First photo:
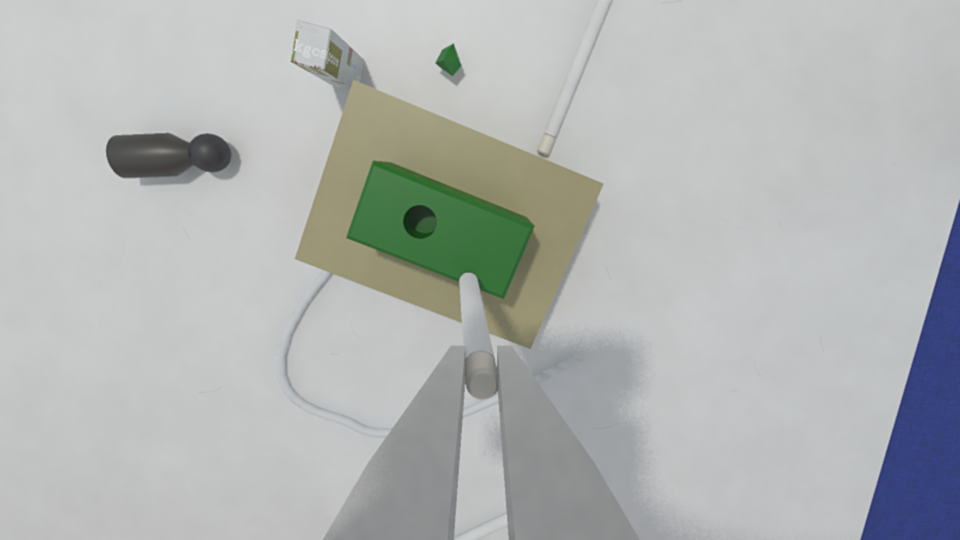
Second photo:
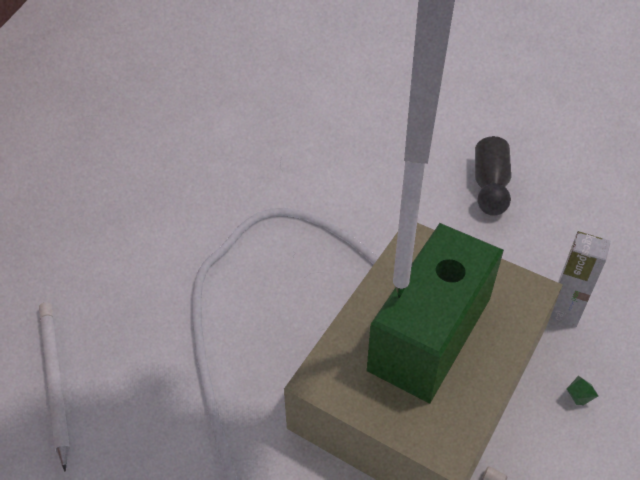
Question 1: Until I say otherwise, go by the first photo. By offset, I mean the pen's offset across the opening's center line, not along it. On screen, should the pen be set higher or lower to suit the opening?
higher
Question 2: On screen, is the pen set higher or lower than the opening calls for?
lower
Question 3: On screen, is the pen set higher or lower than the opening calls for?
lower
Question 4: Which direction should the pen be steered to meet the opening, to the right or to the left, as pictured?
It should be steered to the left.
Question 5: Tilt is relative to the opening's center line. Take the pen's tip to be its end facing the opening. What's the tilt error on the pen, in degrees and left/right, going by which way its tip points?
3.3° left
